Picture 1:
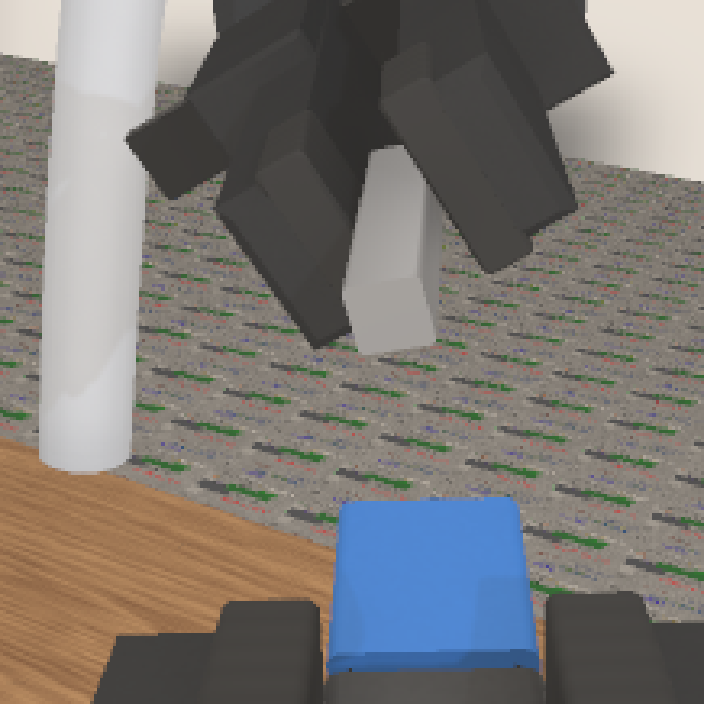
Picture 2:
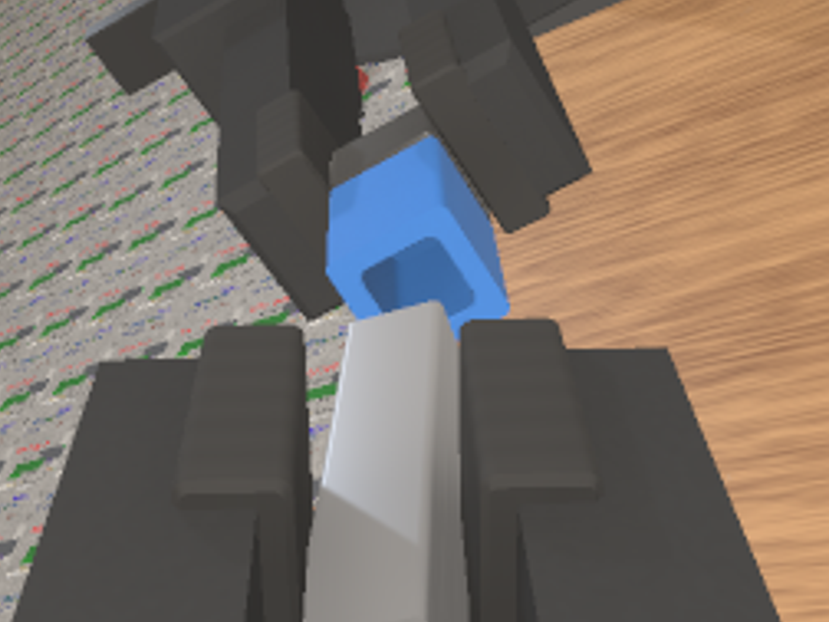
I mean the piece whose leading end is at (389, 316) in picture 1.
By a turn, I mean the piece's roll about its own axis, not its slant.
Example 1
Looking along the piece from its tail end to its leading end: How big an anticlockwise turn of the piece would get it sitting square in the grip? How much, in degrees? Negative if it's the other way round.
-18
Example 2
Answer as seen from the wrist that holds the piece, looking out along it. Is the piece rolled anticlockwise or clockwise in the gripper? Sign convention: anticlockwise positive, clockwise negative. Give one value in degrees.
18
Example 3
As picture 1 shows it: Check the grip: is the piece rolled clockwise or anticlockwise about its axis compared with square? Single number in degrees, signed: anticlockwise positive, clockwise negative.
-18
